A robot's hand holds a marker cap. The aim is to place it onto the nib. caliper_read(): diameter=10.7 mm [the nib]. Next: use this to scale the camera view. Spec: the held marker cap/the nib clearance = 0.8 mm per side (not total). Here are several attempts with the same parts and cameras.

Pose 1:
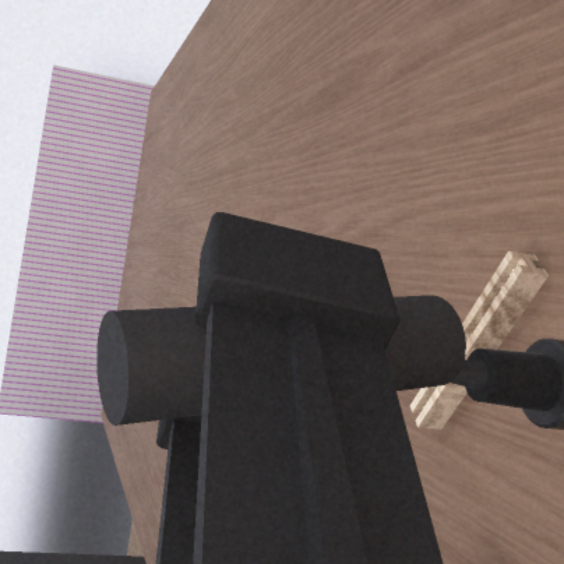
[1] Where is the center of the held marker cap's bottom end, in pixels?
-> (434, 340)

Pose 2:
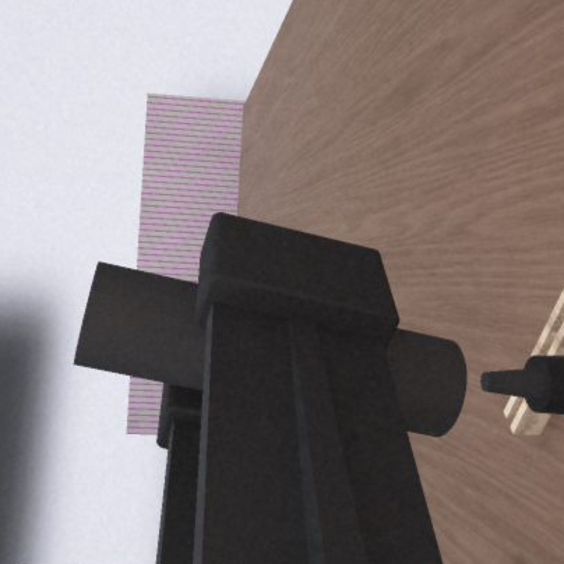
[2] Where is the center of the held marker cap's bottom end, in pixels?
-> (443, 388)

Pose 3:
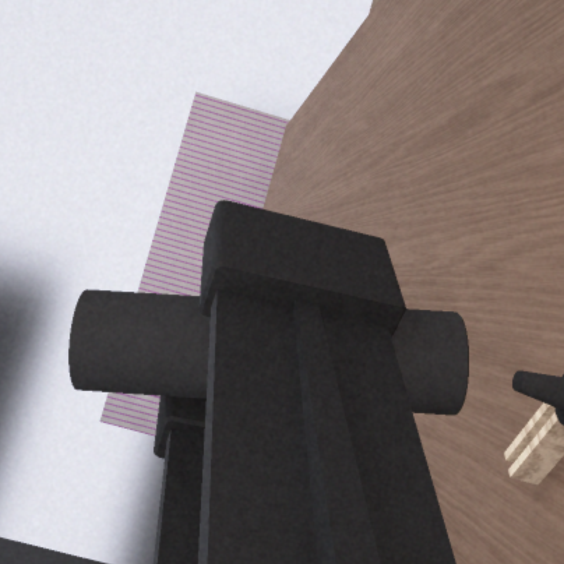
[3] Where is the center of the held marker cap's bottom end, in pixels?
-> (455, 363)
